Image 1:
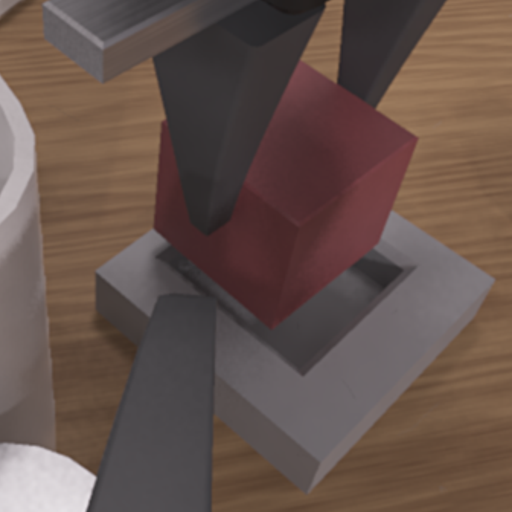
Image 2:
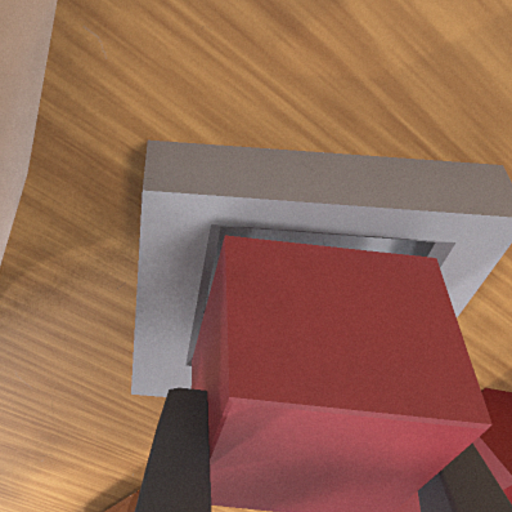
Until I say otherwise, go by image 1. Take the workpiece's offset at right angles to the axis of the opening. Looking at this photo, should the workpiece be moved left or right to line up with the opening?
It should be moved right.
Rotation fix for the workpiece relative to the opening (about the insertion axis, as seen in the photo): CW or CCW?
CCW
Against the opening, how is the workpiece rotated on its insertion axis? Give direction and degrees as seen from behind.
Clockwise 2.4°
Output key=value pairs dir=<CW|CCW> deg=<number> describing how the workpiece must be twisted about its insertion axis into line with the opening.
dir=CCW deg=2.4
